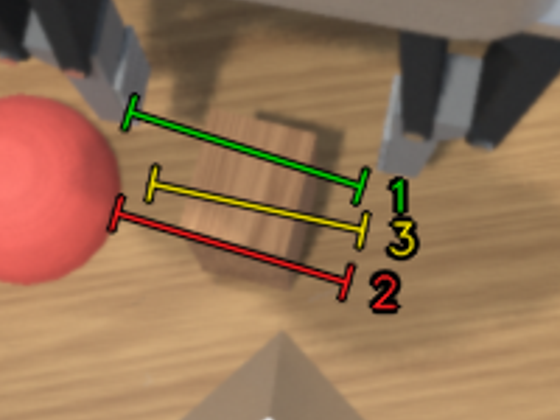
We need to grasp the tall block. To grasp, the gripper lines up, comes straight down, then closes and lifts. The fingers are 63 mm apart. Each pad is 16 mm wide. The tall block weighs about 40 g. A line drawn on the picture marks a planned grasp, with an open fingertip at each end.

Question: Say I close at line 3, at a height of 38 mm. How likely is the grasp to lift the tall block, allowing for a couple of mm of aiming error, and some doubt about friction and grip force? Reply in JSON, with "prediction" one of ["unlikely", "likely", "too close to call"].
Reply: {"prediction": "likely"}
